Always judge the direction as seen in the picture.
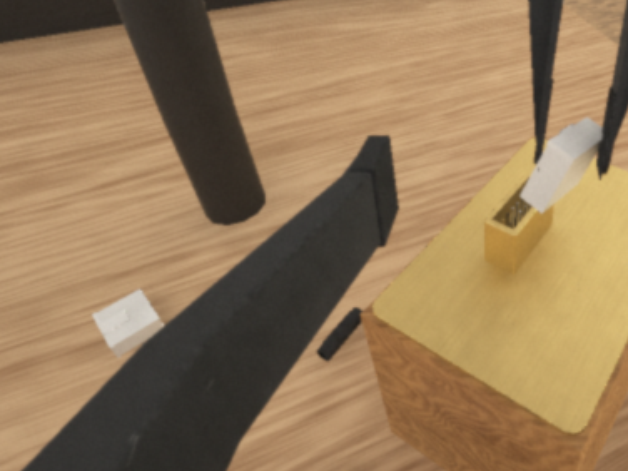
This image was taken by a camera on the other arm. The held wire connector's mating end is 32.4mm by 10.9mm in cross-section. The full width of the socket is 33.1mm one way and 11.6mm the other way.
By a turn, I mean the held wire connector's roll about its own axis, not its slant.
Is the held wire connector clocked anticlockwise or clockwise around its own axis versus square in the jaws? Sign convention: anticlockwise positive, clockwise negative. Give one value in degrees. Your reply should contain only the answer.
-26.1
